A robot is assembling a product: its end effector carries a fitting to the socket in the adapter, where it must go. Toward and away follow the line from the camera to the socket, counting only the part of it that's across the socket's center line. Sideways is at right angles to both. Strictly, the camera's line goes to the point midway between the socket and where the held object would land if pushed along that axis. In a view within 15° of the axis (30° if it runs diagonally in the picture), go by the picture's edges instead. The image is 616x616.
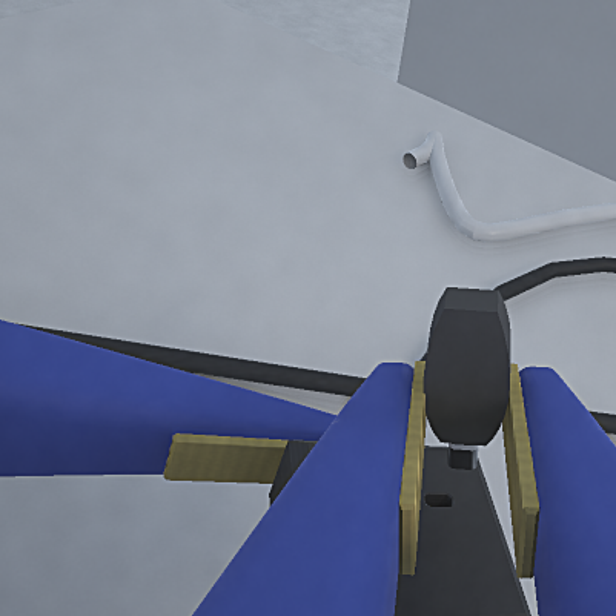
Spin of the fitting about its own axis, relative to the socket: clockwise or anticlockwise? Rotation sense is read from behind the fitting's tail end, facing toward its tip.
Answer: Clockwise

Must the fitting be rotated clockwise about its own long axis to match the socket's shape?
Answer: No

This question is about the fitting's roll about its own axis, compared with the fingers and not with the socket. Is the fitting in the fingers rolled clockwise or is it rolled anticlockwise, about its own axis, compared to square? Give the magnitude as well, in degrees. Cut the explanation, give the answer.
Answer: Clockwise, 4 deg

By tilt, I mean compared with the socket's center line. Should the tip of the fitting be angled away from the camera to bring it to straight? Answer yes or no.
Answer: no

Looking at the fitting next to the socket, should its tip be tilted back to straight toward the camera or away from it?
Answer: Its tip should be tilted back toward the camera.

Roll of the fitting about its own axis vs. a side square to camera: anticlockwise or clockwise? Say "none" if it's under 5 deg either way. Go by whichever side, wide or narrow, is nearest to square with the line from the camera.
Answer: none

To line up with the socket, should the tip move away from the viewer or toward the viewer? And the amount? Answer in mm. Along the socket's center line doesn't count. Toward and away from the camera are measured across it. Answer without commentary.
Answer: Toward, 1.3 mm

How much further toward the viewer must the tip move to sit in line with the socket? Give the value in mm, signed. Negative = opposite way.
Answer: +1.3

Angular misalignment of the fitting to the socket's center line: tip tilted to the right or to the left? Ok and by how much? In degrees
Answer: Right, 16 deg

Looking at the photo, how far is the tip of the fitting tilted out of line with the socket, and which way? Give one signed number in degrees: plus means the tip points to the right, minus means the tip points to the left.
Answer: 16°

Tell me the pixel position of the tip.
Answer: (462, 464)

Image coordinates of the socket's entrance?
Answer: (439, 499)

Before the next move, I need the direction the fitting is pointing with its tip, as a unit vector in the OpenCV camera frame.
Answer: [-0.02, 0.74, 0.67]

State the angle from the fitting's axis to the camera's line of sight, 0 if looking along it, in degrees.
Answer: 37 deg

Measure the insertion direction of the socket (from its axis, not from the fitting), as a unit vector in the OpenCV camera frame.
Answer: [-0.35, 0.74, 0.57]

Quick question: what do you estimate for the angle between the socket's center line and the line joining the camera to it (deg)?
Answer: 42 deg

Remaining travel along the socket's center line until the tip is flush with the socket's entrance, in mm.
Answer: 7.5 mm

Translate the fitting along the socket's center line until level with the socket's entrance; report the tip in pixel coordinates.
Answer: (444, 495)

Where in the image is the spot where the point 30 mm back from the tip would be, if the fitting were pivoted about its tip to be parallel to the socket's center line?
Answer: (551, 310)

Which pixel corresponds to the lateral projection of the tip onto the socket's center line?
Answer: (457, 468)
